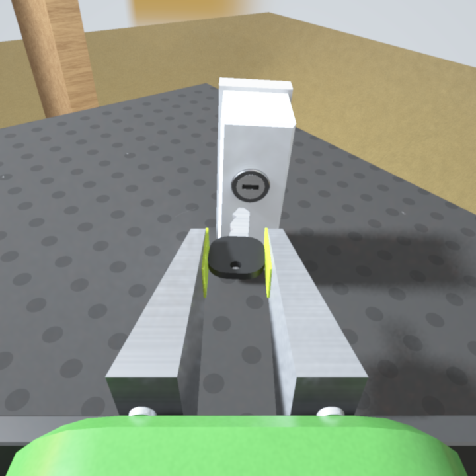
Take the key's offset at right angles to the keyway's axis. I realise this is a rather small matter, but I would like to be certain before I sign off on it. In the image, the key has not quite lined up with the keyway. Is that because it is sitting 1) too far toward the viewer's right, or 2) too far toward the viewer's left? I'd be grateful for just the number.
2

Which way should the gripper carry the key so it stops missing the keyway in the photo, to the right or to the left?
It should carry it to the right.

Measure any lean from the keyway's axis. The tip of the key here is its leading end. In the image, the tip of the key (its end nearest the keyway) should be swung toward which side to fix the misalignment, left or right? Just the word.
left

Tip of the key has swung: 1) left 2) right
2

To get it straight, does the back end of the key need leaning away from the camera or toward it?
Away from the camera

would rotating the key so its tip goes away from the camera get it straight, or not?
no

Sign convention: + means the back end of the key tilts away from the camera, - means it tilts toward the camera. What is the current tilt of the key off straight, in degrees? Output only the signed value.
-3

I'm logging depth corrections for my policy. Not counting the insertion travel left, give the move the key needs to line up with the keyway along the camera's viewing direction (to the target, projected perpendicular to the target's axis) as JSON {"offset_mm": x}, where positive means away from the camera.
{"offset_mm": 3.0}

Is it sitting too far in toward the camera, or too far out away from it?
Too far in toward the camera
